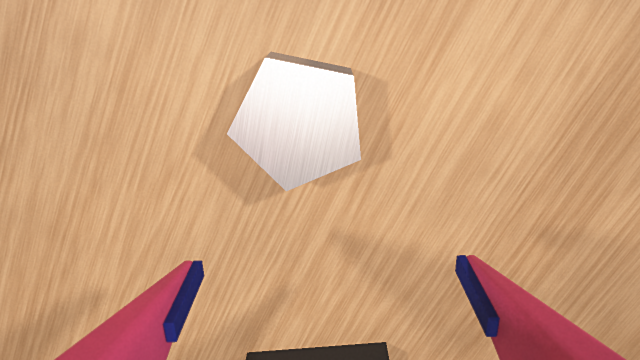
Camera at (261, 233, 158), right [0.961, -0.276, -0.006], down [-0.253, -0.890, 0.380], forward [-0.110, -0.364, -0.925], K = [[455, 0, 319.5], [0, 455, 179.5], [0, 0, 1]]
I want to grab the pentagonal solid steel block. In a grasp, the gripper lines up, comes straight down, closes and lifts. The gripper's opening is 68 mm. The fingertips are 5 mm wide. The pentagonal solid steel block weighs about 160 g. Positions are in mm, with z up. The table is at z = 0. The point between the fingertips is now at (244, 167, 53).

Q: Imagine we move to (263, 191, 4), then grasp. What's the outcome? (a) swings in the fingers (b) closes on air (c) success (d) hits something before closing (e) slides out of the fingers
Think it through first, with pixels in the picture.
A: Open fingertips: (265, 120) and (463, 115)
Their height above the table: 4 mm
Way in: a finger hits the pentagonal solid steel block at (260, 135).
Answer: d

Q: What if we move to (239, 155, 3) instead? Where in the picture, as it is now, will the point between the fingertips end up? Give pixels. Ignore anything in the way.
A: (323, 222)

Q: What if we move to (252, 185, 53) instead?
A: (342, 198)

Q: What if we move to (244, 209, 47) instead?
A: (282, 112)

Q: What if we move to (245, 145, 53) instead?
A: (355, 327)

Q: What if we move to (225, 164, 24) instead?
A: (277, 239)
